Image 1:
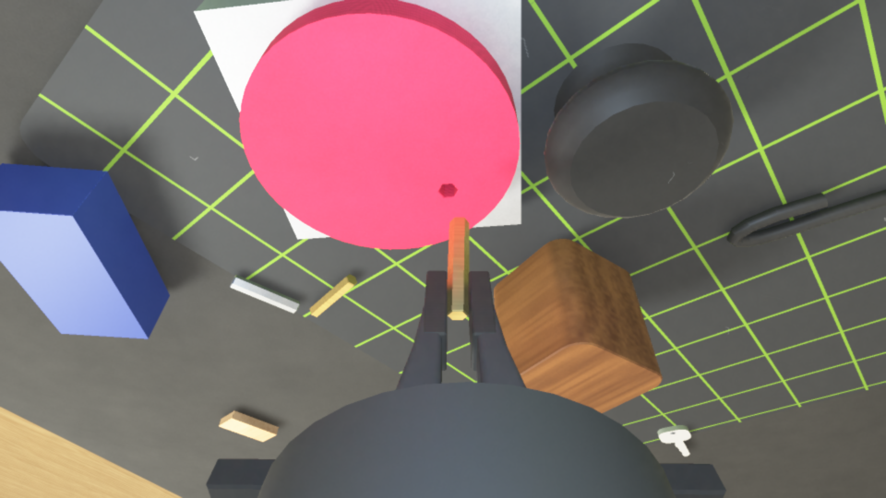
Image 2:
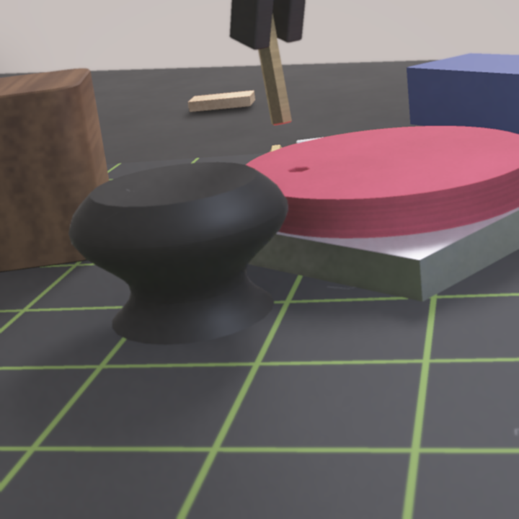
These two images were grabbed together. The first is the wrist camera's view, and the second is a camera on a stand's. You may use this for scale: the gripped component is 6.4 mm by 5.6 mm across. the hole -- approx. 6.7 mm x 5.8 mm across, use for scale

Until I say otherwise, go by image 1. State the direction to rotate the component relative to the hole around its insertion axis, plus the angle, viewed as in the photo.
counterclockwise, 6.1°
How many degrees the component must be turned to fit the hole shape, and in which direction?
6.1° counterclockwise
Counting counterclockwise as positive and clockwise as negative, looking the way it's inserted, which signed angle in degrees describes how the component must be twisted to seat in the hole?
6.1°
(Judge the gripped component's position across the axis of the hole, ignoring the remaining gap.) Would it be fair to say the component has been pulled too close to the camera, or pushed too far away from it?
pushed
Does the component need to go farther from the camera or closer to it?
Closer to the camera, by 0.8 mm.
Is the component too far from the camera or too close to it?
Too far from the camera, by 0.8 mm.
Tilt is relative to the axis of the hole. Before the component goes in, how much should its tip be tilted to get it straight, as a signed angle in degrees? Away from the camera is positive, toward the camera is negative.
+7.5°
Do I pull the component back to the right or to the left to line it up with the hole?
left
